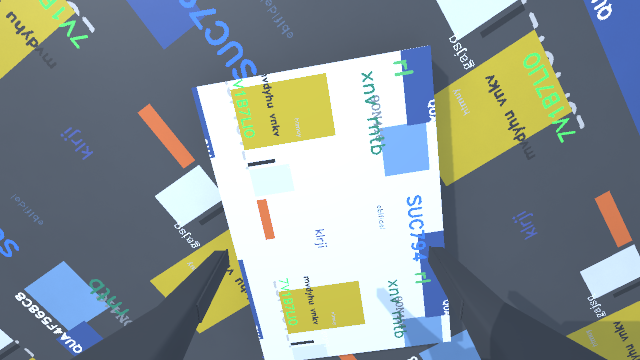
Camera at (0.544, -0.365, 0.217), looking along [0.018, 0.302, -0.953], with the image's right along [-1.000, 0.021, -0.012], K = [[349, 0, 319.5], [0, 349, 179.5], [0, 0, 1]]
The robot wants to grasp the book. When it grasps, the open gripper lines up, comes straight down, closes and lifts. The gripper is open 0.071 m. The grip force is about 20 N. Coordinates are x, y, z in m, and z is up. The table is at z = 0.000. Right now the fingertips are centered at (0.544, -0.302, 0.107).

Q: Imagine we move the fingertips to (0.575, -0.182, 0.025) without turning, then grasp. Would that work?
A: No

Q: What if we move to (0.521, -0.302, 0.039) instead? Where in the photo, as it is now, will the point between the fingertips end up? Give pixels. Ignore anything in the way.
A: (370, 191)
